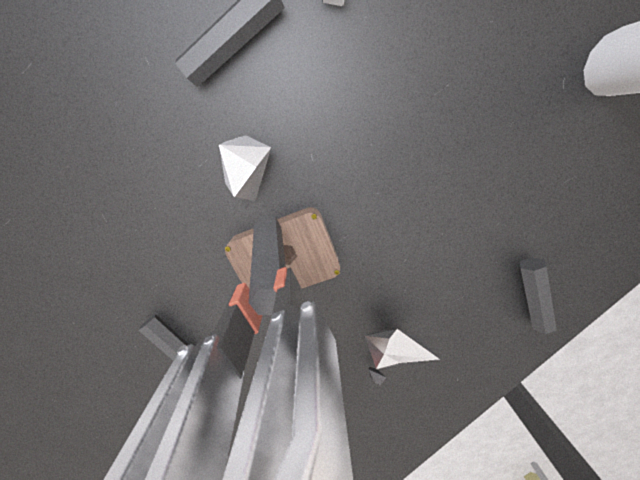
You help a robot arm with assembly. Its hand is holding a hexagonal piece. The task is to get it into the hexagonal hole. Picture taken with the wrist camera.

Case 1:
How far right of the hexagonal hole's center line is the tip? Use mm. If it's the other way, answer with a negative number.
-24.4

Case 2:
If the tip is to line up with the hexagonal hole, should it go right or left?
Right

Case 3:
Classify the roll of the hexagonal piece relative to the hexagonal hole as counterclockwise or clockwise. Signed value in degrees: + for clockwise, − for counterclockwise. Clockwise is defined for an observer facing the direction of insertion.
-2

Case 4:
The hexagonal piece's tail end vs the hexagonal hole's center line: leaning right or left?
Right

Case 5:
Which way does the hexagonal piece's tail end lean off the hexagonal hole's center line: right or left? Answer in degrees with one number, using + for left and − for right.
-11

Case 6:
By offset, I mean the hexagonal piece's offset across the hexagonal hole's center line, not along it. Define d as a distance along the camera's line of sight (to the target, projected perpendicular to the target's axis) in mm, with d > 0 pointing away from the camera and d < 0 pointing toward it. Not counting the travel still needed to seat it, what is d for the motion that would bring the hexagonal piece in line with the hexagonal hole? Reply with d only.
34.9

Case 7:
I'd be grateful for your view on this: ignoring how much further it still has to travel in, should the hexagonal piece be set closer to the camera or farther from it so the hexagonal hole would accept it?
farther

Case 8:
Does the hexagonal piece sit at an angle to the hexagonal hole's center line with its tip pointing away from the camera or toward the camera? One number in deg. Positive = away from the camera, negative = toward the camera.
-7
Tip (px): (267, 226)
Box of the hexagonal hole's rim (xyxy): [272, 244, 296, 265]
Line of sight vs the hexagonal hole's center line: 27°
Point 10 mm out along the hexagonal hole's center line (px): (283, 259)
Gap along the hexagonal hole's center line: 22.8 mm
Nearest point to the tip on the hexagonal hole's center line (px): (282, 265)
